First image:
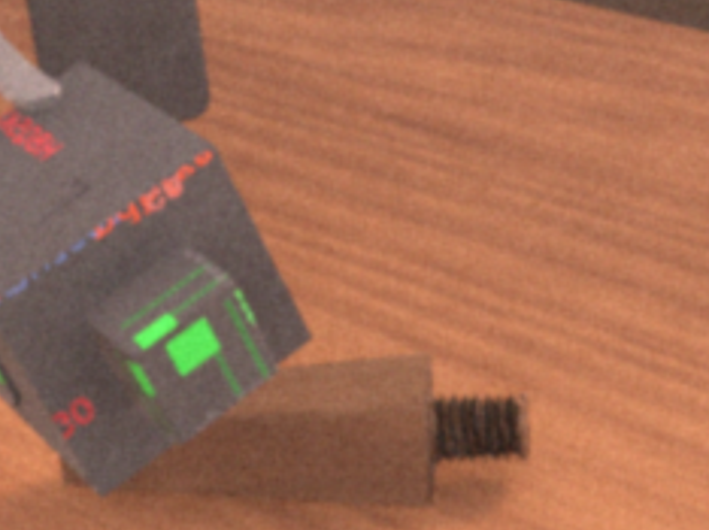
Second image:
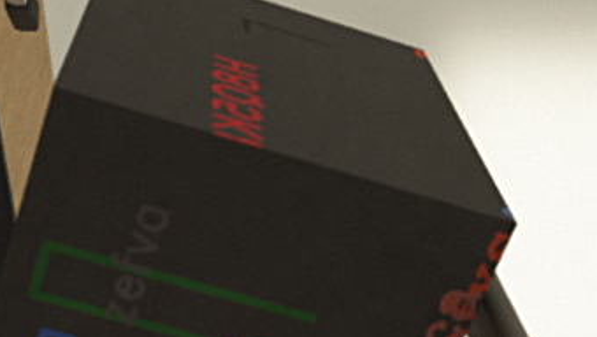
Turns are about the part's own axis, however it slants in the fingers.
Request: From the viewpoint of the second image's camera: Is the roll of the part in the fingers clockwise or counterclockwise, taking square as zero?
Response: clockwise
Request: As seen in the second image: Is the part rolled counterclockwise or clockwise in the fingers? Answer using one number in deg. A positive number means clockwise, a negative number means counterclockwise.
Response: 19
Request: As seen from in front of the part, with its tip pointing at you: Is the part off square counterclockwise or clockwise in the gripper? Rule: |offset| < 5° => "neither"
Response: counterclockwise
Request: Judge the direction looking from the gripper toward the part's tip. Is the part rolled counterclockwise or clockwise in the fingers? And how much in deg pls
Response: clockwise, 19°
